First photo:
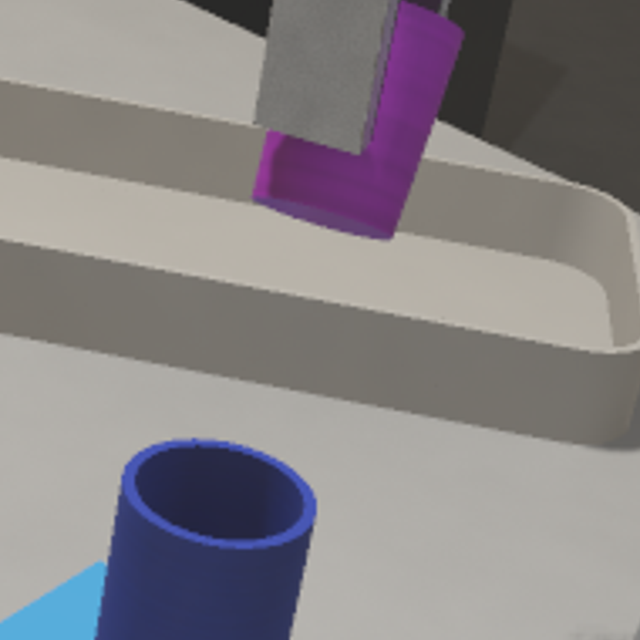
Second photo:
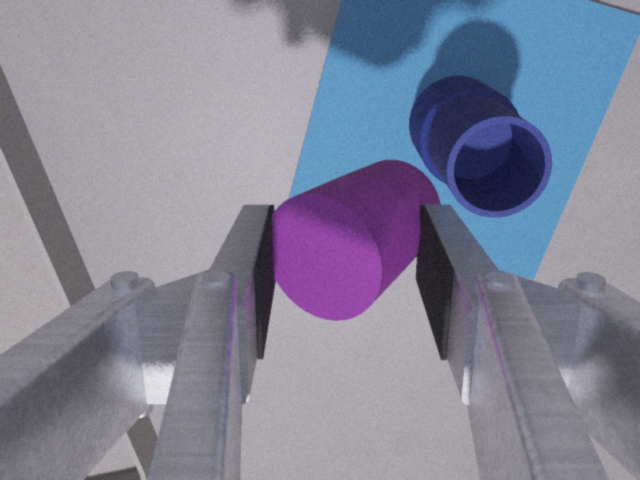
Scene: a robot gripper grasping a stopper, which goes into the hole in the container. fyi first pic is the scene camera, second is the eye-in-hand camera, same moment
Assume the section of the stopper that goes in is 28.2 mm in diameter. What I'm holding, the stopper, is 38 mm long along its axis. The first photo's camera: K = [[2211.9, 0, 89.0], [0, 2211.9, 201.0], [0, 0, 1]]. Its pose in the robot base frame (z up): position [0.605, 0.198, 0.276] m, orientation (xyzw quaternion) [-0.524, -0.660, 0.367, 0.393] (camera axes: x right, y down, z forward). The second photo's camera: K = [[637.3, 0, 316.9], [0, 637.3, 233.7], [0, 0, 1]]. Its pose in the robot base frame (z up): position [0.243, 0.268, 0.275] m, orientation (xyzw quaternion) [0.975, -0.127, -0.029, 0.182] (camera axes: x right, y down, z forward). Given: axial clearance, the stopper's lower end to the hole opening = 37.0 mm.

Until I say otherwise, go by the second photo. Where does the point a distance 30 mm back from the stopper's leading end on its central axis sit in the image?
[339, 245]
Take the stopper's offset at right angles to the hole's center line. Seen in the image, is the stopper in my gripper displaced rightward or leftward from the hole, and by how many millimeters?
Leftward, 37.0 mm
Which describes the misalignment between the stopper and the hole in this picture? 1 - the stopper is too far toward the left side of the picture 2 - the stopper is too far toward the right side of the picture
1
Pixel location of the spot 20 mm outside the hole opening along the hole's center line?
[517, 186]
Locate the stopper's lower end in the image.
[395, 206]
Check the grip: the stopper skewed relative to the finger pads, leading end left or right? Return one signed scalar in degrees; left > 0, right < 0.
-31.1
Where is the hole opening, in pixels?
[499, 168]
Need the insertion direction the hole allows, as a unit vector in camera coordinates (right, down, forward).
[0.01, -0.36, 0.93]
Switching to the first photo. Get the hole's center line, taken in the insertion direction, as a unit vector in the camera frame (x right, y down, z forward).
[-0.13, 0.90, 0.42]
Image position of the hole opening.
[219, 491]
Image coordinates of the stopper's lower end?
[321, 218]
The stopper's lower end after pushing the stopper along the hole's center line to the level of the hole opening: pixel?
[285, 398]
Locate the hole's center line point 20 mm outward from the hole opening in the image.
[238, 389]
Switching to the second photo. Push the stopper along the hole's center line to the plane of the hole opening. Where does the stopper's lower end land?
[383, 169]
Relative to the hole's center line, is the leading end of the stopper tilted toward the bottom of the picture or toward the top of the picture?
up
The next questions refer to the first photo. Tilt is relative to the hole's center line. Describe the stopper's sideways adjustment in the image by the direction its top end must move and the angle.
Left, 5.5°
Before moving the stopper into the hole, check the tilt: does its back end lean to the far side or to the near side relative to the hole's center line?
far side
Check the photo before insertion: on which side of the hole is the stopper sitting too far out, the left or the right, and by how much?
The right, 8.3 mm
